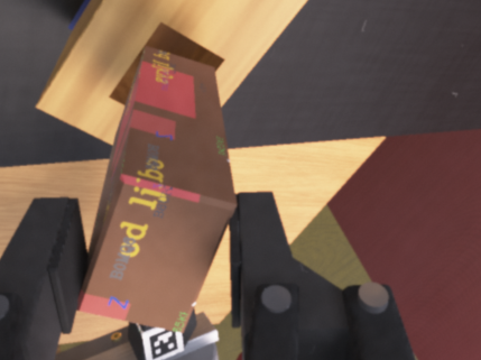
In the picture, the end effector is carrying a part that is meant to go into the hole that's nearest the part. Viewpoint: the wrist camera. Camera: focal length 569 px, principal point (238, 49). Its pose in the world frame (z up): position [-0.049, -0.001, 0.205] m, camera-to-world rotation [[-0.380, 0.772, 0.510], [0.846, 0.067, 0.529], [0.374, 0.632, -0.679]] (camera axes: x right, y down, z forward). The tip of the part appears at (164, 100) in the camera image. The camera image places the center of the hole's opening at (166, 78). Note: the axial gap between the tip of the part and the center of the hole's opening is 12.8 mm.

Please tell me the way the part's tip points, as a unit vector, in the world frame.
[0.27, 0.39, -0.88]
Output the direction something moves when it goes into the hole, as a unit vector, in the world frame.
[0.10, 0.40, -0.91]
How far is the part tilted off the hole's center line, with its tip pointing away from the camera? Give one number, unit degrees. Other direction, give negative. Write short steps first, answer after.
Tip at (164, 100)
50 mm back along its center line: (158, 188)
If it were straight, that would be at (148, 217)
The difference has a component of 28.0 px closer to the camera
At about 3.24 px/mm, that's 28.0 / 3.24 = 8.6 mm
Its tail end leans asin(8.6 / 50) = 10° that way, so its tip points farther from the camera
Answer: 10
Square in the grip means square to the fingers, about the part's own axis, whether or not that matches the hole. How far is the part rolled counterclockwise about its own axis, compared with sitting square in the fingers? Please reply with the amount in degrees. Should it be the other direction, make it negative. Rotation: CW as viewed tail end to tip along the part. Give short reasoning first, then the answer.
Across its tip, its midline runs from (132, 91) to (195, 109)
Square in the fingers, that would run from (131, 101) to (196, 99)
So it's rolled about 21° clockwise
Answer: -21
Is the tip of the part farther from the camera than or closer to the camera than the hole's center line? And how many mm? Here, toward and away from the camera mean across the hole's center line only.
Farther, 0.2 mm
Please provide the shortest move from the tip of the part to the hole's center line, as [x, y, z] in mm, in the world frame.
[-0.1, -0.4, -0.2]
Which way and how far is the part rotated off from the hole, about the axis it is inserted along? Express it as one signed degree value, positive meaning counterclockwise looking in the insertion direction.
+14°
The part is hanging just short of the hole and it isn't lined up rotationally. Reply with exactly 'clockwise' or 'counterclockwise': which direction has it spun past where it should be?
counterclockwise
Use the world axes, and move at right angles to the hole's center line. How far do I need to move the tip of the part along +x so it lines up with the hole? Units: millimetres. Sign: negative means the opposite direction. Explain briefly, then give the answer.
Move right ≈ -0.4 mm, along [-0.21, 0.90, 0.37]
Move farther from the camera ≈ -0.2 mm, along [0.97, 0.16, 0.17]
x: -0.4 × -0.21 + -0.2 × 0.97 = -0.1 mm
Answer: -0.1
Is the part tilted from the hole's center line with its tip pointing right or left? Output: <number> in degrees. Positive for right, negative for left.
-2
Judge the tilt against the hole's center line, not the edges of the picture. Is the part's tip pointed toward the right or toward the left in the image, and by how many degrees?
Toward the left, 2°
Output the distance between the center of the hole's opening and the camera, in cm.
19.1 cm
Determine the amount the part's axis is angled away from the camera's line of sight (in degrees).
24°
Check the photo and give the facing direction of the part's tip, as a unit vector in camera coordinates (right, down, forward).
[-0.10, -0.32, 0.94]
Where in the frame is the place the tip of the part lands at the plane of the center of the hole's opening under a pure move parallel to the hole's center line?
(167, 79)
